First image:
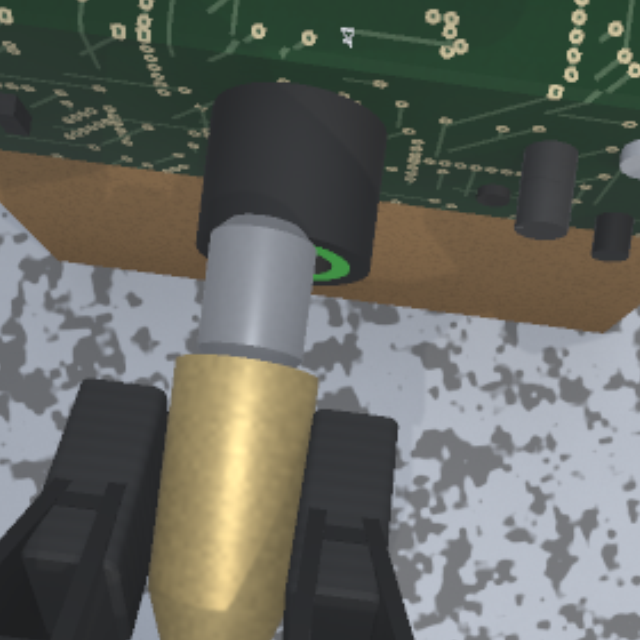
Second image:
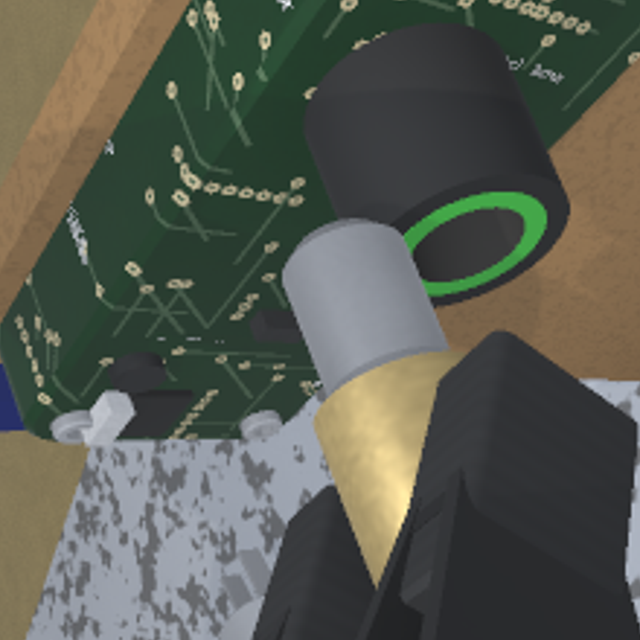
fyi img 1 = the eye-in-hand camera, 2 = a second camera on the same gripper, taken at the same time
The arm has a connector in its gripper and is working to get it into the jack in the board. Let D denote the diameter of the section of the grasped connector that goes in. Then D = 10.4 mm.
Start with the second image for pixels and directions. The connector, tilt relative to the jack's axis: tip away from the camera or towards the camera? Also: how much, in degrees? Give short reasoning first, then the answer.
If it were straight, the connector would be seen about 60° from end-on
It's seen about 60° from end-on
Its tail end leans 60 - 60 = 0°
=> 0°
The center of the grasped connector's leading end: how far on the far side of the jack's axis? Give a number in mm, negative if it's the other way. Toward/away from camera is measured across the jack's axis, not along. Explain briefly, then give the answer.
The second image: tip at [337, 246], jack at [467, 246]
The first image: tip at [266, 227], jack at [283, 259]
Let g be the gap along the axis, d the offset away from the second image's camera, and s the offset to the right in the second image
s ≈ -10.2 mm
In the second image it looks -3.9 mm out along the axis: 0.88 g + 0.47 d + 0.02 s = -3.9
In the first image it looks -2.1 mm across the axis (right is positive): -0.61 d + 0.79 s = -2.1
Solving: g = 1.0 mm, d = -9.8 mm
=> -9.8
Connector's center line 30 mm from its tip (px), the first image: [227, 532]
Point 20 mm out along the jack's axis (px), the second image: [551, 444]
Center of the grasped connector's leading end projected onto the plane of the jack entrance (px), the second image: [333, 234]
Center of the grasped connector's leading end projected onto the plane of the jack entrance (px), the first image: [267, 215]
